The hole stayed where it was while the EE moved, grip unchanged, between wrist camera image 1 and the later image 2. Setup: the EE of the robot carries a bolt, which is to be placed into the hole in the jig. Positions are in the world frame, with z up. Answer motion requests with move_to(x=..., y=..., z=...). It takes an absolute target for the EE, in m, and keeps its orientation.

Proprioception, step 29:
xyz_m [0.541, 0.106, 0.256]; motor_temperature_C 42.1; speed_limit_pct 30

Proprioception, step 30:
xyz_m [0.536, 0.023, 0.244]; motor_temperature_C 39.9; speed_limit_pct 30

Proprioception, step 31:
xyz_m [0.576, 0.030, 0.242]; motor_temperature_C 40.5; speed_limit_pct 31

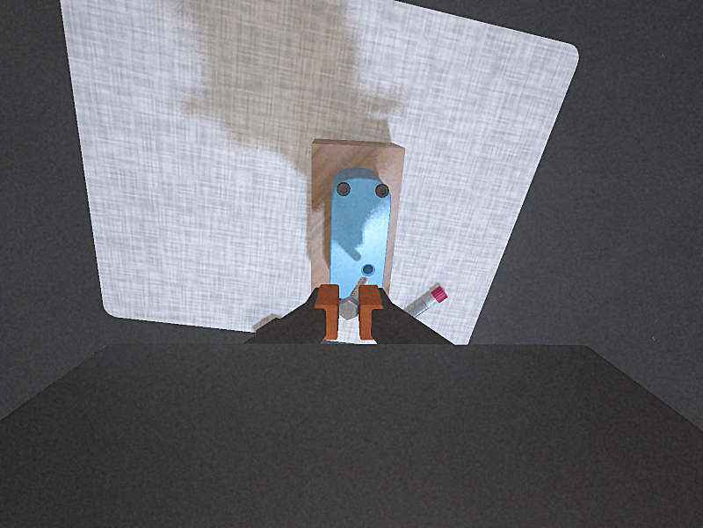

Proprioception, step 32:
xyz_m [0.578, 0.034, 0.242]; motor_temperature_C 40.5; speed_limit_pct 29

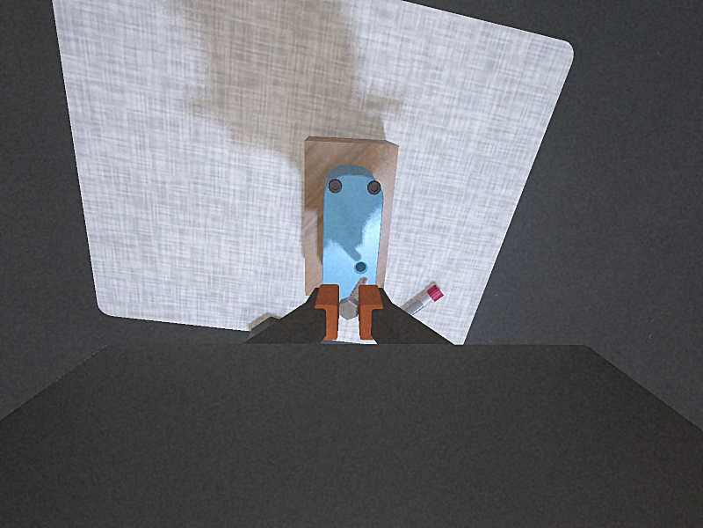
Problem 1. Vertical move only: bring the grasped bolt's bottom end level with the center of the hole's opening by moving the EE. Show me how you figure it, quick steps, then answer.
Now at [0.578, 0.034, 0.242]
Move by [0.000, 0.000, -0.018]
x: 0.578 + 0.000 = 0.578
y: 0.034 + 0.000 = 0.034
z: 0.242 - 0.018 = 0.224
So: move_to(x=0.578, y=0.034, z=0.224)
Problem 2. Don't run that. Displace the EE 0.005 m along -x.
move_to(x=0.573, y=0.034, z=0.242)
